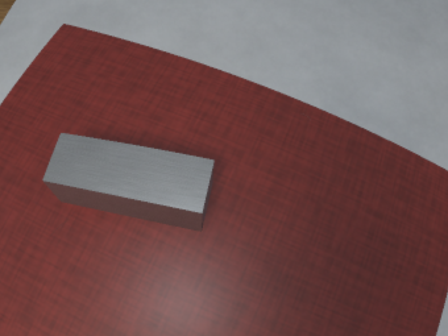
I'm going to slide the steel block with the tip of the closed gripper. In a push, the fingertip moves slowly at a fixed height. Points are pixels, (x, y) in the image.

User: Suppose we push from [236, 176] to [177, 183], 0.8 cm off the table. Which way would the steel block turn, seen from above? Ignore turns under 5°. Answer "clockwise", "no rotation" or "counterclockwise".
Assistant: no rotation
